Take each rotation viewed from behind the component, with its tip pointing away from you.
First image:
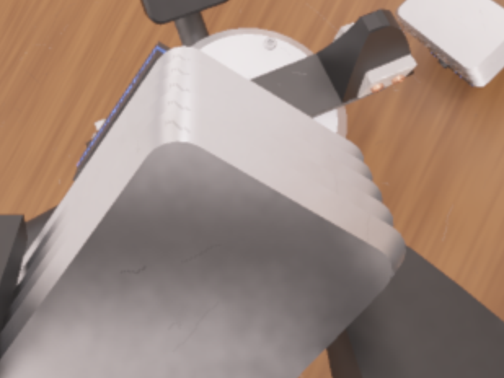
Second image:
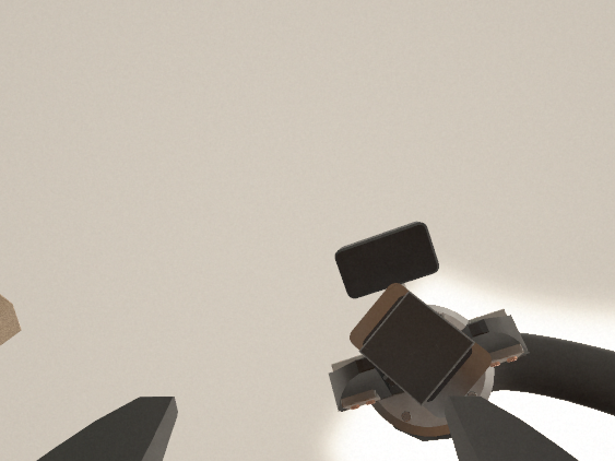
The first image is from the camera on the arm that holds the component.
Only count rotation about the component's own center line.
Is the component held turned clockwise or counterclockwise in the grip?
Clockwise

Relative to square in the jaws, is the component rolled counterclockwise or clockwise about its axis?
Clockwise
